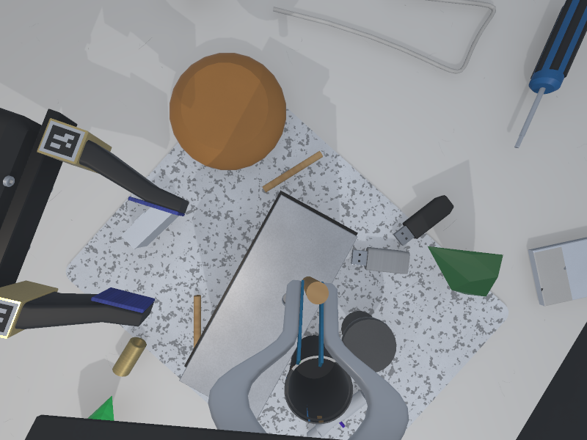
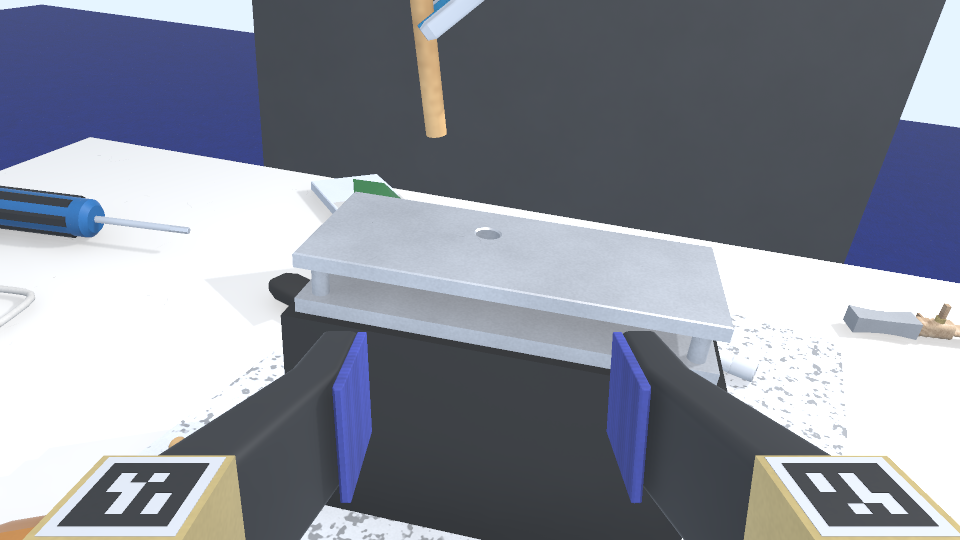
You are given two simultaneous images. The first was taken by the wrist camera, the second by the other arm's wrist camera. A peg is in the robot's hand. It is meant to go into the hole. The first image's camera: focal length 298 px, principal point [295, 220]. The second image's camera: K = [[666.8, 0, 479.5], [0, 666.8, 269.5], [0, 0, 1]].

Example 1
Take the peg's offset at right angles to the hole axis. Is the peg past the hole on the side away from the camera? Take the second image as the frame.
Yes
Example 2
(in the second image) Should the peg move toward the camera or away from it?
toward
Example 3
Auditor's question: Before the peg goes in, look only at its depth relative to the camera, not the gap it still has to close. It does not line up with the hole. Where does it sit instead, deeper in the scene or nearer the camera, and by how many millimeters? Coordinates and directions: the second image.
Deeper in the scene, 3.7 mm
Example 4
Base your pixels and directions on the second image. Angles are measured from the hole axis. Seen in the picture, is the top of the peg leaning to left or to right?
left
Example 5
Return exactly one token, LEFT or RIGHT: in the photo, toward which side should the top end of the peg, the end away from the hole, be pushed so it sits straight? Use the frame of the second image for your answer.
RIGHT
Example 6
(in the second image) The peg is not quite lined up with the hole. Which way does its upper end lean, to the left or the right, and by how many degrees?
To the left, 9°
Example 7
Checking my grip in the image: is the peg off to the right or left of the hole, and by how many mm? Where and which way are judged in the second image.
Left, 17.4 mm
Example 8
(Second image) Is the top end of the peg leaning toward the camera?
Yes
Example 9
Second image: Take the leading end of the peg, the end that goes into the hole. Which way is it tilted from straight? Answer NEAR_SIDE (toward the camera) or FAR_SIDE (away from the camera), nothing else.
FAR_SIDE
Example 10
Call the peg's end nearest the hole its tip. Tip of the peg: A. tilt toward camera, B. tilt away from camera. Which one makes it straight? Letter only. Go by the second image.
A
